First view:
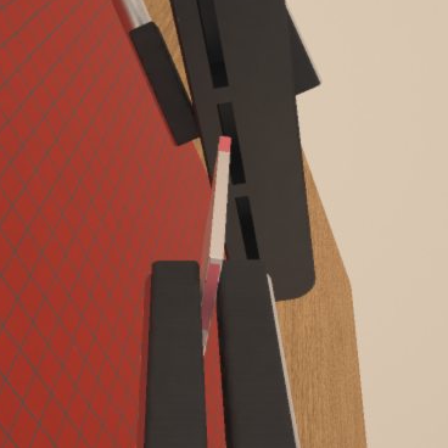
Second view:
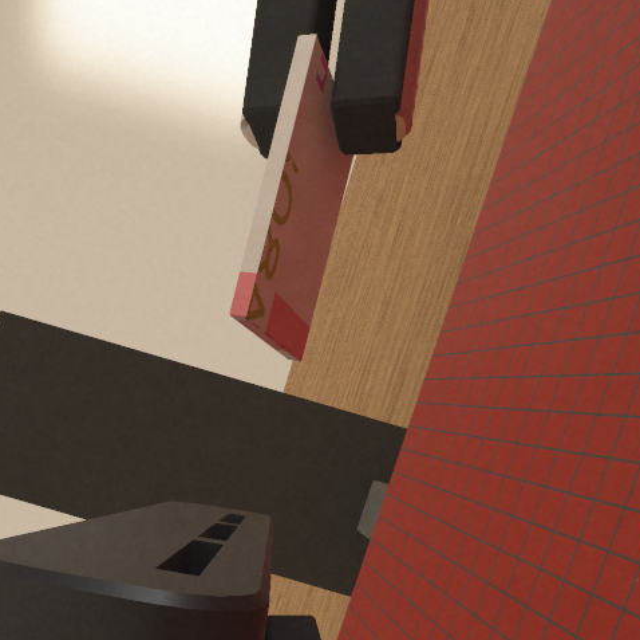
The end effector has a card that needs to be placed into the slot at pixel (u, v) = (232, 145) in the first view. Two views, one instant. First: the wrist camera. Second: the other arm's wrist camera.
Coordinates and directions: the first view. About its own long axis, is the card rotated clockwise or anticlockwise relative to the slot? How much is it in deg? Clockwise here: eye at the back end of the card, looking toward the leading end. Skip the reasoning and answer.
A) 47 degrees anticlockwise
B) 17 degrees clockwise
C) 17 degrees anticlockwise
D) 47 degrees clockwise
B

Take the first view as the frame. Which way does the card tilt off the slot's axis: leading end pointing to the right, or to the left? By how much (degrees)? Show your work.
Leading end at [217, 183]
30 mm back along its center line: [207, 299]
If it were straight, that would be at [228, 300]
The difference has a component of 20.6 px to the left
At about 6.11 px/mm, that's 20.6 / 6.11 = 3.4 mm
Its back end leans asin(3.4 / 30) = 7° that way, so its leading end points to the right
Final answer: Right, 7 degrees

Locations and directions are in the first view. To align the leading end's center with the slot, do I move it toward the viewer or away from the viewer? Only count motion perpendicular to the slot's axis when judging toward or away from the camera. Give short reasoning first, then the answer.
The first view: leading end at [217, 183], slot at [232, 145]
The second view: leading end at [269, 341], slot at [220, 530]
Let g be the gap along the axis, d the offset away from the first view's camera, and s the offset to the right in the first view
s ≈ -4.3 mm
In the first view it looks 7.3 mm out along the axis: 0.59 g + 0.81 d + 0.02 s = 7.3
In the second view it looks 24.9 mm out along the axis: 1.0 g + 0.09 d + 0.01 s = 24.9
Solving: g = 25.8 mm, d = -9.7 mm
Final answer: Away

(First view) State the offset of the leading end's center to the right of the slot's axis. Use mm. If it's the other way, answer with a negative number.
-4.3

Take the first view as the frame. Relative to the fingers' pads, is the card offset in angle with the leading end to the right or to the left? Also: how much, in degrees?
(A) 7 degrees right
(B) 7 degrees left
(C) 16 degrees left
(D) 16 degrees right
A

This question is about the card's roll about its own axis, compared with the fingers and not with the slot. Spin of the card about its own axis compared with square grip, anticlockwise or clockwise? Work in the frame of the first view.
Clockwise
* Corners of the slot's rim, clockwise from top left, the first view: [216, 104], [231, 101], [246, 183], [232, 185]
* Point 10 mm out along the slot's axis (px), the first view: [235, 170]
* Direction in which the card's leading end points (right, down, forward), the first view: [0.11, -0.54, 0.84]
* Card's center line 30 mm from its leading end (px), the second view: [327, 110]
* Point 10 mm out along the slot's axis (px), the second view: [229, 462]
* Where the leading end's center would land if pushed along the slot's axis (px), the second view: [242, 541]
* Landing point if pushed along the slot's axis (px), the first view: [210, 114]
